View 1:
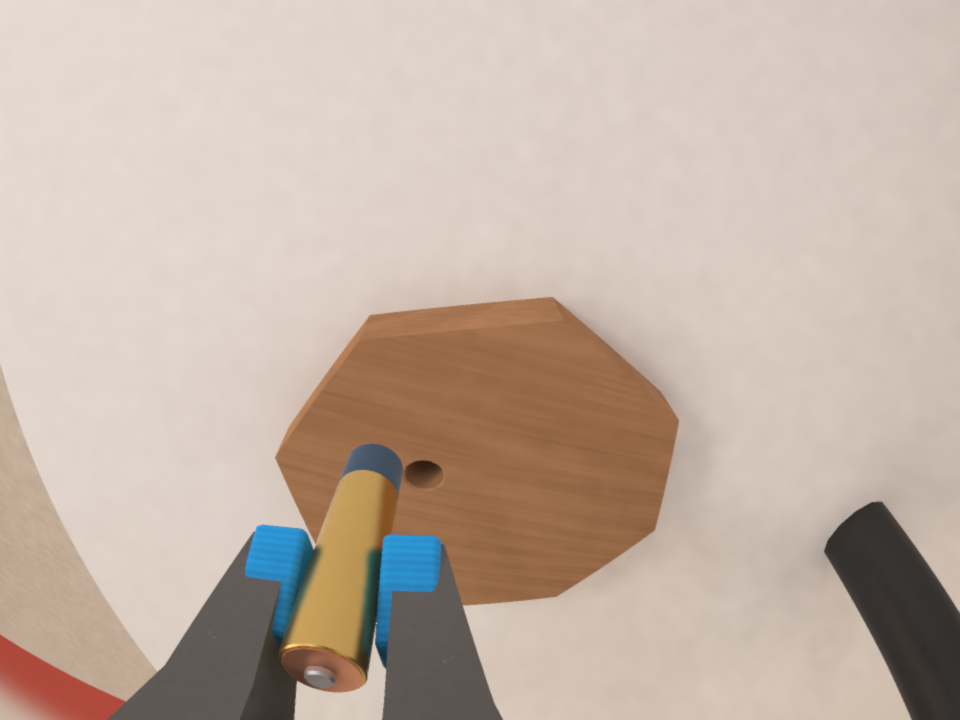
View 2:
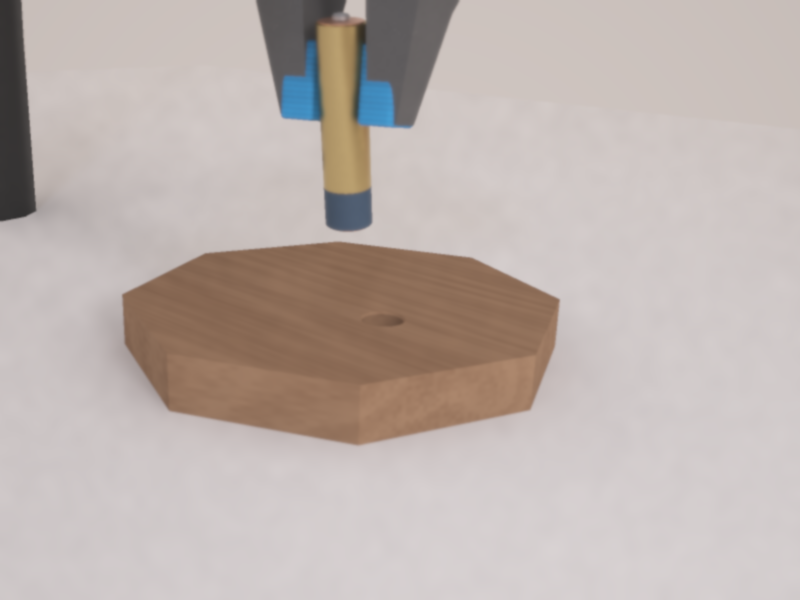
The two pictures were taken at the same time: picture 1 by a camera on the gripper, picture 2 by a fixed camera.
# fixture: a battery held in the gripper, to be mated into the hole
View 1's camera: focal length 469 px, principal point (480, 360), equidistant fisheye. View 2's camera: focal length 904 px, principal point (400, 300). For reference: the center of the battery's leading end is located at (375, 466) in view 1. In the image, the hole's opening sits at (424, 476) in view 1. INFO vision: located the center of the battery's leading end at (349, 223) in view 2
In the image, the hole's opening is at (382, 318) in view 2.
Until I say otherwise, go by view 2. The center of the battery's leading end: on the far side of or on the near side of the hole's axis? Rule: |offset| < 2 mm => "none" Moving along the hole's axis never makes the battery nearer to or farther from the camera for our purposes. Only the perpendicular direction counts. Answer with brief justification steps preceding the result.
View 2: leading end at (349, 223), hole at (382, 318)
View 1: leading end at (375, 466), hole at (424, 476)
Let g be the gap along the axis, d the offset away from view 2's camera, and s the offset to the right in view 2
s ≈ -9.1 mm
In view 2 it looks 20.9 mm out along the axis: 0.94 g + 0.33 d + 0.01 s = 20.9
In view 1 it looks -9.2 mm across the axis (right is positive): 0.51 d - 0.86 s = -9.2
Solving: g = 34.1 mm, d = -33.4 mm
Final answer: near side
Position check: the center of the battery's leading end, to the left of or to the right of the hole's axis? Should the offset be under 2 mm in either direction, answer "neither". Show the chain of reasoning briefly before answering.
Leading end at (349, 223), hole at (382, 318)
Gap along the axis ≈ 34.0 mm
Pushed straight in, it lands at (345, 365)
Its miss has a component of 36.0 px left
Scale that way ≈ 3.96 px/mm
Offset = 36.0 / 3.96 = 9.1 mm
Final answer: left
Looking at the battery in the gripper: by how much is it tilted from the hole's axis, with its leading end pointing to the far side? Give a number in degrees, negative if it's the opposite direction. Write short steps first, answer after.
If it were straight, the battery would be seen about 77° from end-on
It's seen about 68° from end-on
Its rear end leans 77 - 68 = 9° to the near side, so its leading end points to the far side
Final answer: 9
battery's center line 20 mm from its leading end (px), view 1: (355, 538)
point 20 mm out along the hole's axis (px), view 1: (420, 529)
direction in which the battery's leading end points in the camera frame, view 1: [-0.04, -0.34, 0.94]
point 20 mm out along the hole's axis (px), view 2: (385, 247)
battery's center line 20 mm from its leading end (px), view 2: (345, 136)
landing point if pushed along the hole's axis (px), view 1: (395, 372)
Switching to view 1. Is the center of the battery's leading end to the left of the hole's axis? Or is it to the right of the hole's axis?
left
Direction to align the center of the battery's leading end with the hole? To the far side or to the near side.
far side
